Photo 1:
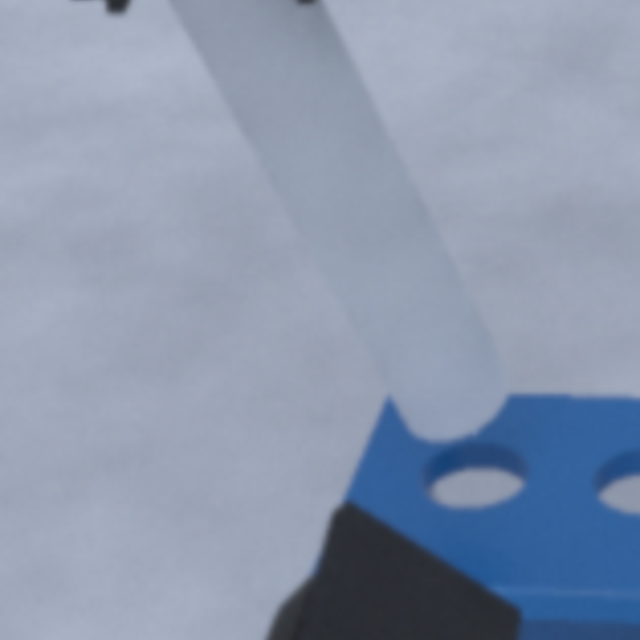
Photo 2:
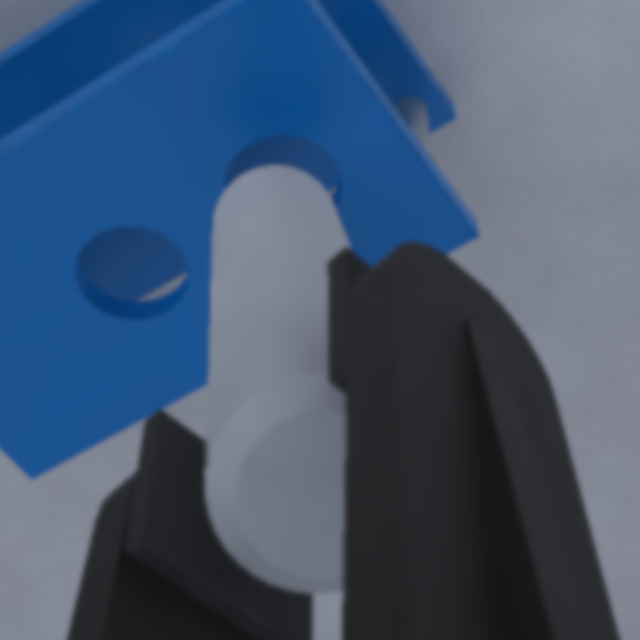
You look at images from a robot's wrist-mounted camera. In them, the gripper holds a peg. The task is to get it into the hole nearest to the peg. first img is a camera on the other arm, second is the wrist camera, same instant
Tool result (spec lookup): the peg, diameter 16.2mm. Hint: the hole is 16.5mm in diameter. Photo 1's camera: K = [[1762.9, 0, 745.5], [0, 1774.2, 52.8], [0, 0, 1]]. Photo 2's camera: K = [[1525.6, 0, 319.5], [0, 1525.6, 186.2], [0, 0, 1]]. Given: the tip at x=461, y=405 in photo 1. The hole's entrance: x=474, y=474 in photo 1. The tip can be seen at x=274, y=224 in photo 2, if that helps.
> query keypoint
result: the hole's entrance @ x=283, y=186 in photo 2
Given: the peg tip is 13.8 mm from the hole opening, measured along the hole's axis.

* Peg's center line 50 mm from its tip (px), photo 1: x=328, y=154
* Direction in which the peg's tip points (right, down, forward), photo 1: [0.25, 0.77, 0.59]
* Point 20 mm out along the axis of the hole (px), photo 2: x=282, y=267
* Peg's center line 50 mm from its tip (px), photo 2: x=292, y=322
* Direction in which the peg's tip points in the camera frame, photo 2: [-0.06, -0.17, 0.98]
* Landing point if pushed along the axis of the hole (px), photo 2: x=275, y=170
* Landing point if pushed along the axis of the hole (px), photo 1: x=466, y=485
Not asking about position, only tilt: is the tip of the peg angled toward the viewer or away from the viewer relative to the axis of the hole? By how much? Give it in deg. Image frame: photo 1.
Away, 13 deg
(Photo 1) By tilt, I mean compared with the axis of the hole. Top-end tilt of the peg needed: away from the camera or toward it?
The top end needs tilting 13° away from the camera.
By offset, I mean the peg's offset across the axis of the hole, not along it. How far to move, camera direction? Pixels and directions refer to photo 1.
2.6 mm away from the camera.
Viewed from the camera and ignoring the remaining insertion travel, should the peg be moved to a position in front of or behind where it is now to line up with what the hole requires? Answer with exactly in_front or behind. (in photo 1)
behind
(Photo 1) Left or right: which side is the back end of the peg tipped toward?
Left
